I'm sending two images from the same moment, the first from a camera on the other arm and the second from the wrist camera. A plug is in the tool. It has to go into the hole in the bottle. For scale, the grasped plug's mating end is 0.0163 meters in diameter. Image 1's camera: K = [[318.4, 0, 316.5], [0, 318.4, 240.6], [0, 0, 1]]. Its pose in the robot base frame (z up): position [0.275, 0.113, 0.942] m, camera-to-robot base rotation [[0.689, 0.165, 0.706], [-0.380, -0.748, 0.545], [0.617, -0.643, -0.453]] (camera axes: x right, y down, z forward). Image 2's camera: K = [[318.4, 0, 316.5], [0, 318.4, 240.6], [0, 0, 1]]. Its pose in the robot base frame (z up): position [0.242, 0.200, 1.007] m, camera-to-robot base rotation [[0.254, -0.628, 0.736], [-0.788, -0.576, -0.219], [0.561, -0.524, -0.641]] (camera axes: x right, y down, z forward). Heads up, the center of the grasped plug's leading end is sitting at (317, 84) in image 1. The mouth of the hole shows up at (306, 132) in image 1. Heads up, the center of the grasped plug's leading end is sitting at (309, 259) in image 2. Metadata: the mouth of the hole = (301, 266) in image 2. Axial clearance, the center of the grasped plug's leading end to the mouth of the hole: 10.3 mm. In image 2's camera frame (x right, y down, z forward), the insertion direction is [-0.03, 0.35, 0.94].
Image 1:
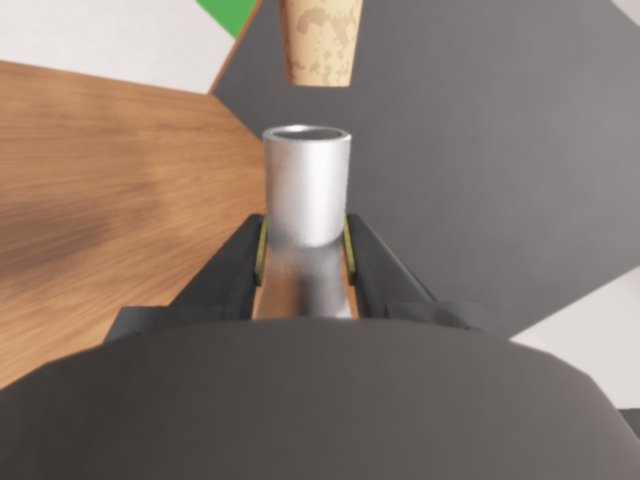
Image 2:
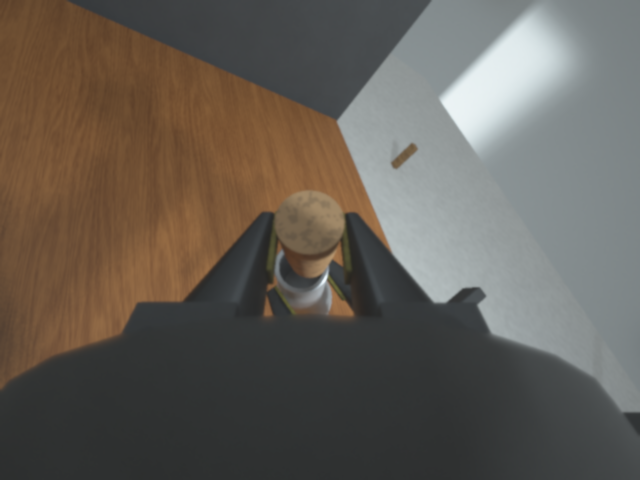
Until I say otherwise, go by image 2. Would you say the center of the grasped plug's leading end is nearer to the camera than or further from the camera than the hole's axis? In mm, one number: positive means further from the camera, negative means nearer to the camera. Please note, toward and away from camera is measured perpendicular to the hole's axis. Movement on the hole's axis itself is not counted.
0

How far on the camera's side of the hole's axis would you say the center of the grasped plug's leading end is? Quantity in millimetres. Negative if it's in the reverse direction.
0

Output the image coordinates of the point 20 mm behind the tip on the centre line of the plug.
(309, 237)

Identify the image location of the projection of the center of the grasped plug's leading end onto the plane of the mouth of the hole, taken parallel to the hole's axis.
(309, 267)

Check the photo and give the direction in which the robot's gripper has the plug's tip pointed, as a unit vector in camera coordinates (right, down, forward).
[-0.02, 0.35, 0.94]

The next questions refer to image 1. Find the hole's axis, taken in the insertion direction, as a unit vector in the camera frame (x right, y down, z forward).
[-0.03, 0.88, 0.48]

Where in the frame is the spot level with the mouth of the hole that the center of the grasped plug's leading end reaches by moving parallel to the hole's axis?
(316, 134)

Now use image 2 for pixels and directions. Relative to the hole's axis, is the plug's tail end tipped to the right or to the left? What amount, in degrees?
0.5 degrees left

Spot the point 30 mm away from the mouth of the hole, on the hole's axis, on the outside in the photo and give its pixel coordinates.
(300, 237)

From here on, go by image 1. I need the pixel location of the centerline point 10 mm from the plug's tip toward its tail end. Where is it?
(319, 27)

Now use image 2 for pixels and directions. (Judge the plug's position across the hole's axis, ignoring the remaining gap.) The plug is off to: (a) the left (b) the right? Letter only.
b

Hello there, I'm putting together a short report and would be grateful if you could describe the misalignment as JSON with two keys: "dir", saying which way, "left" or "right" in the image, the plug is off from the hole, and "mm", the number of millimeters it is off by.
{"dir": "right", "mm": 3}

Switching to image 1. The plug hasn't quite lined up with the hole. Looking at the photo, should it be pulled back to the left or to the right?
It should be pulled back to the left.
